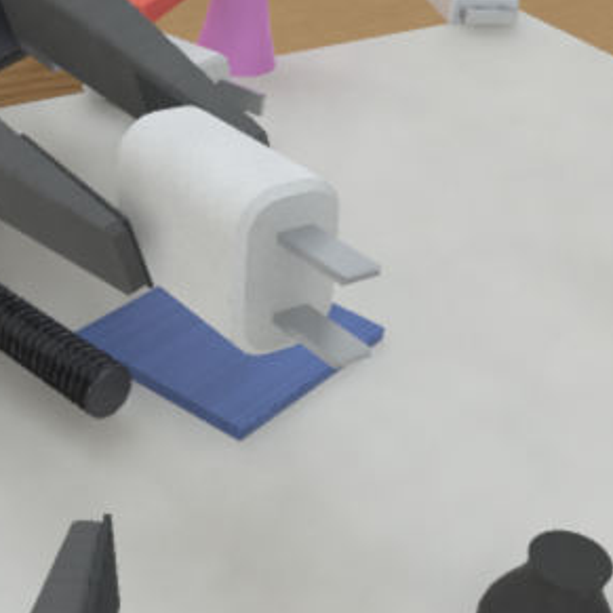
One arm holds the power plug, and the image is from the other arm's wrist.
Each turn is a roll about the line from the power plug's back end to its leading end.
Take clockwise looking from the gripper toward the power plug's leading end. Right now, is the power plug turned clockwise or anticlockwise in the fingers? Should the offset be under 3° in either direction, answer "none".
Anticlockwise
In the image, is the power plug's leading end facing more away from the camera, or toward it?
Toward
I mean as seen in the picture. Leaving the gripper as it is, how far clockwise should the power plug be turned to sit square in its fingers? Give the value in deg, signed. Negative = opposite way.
-20
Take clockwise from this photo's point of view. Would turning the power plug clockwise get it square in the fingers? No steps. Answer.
No
